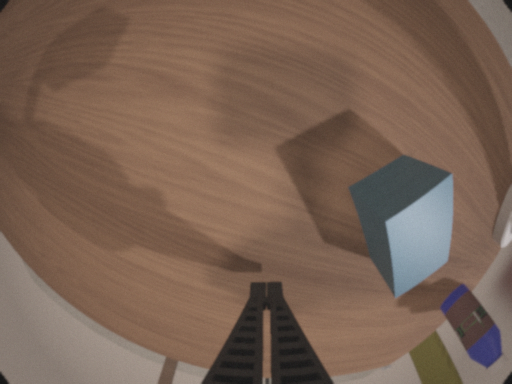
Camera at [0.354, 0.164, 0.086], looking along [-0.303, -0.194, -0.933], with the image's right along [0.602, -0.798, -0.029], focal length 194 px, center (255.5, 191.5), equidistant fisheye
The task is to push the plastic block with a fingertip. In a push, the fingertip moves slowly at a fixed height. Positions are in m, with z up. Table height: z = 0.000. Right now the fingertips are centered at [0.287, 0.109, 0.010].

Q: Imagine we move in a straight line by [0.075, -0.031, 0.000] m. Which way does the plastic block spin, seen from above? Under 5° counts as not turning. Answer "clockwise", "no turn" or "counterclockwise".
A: no turn

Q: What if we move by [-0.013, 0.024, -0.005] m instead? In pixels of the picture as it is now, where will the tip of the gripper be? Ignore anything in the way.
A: [221, 273]

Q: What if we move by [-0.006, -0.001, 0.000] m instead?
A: [261, 291]
